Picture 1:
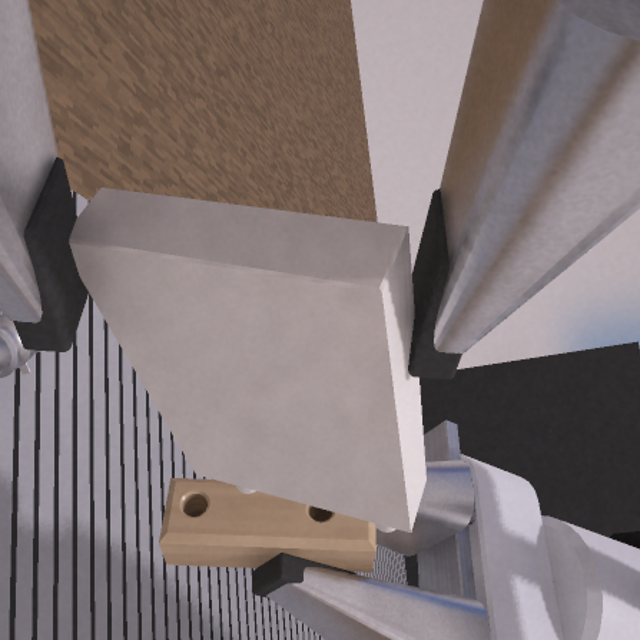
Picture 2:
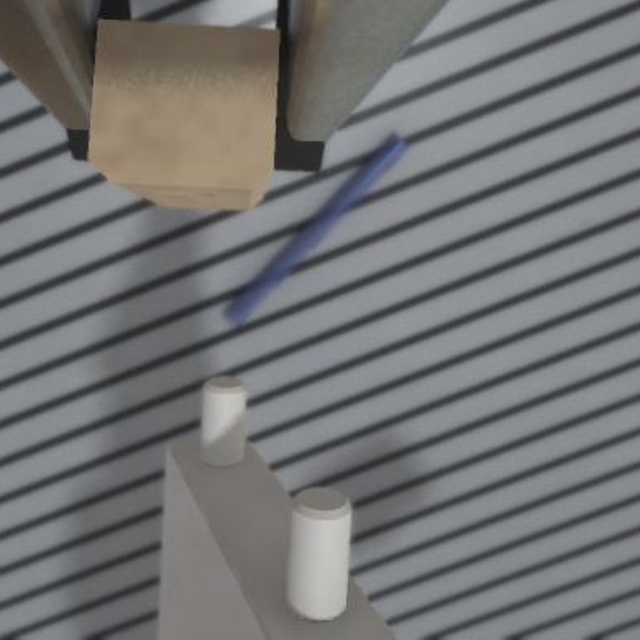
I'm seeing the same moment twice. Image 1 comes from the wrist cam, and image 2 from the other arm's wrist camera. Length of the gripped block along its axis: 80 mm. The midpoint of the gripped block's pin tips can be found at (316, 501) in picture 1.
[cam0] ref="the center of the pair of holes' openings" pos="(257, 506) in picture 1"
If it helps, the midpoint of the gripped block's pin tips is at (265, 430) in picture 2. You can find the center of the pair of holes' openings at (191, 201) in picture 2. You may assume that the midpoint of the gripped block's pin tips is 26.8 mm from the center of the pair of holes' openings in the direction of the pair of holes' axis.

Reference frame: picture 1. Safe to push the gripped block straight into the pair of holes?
No. Swing the gripped block's rear end 10 degrees right, pivoting on its tip. Twist it 18 degrees counterclockwise, as seen from its rear end. Shift the gripped block 14.1 mm left and 12.4 mm away from the camera. Then slide it straight in.
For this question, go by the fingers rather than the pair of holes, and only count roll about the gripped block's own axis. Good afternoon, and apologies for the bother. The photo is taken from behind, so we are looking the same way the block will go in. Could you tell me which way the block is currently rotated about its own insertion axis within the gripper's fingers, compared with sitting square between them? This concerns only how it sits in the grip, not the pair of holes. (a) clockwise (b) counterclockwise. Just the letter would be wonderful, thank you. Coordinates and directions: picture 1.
a
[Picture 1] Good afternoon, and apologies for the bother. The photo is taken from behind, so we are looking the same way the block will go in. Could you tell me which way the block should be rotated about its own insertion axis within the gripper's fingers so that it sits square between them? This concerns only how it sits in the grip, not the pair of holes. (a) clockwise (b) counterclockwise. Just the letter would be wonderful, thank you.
b
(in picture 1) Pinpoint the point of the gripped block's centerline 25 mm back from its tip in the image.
(296, 443)
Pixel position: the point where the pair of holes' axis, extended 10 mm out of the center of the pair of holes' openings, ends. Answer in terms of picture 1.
(256, 488)
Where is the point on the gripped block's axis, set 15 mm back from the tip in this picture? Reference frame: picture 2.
(258, 556)
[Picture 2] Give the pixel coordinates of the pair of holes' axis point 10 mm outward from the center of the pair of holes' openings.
(187, 274)
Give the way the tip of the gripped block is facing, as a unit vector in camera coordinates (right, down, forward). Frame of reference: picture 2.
[0.05, -1.00, -0.05]
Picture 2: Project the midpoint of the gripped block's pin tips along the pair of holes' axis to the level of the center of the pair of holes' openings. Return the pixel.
(276, 198)
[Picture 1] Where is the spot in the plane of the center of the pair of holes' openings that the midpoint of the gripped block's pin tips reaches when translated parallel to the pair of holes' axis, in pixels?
(313, 549)
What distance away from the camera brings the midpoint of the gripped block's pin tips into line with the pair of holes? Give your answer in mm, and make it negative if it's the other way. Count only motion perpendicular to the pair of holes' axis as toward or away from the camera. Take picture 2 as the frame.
15.3
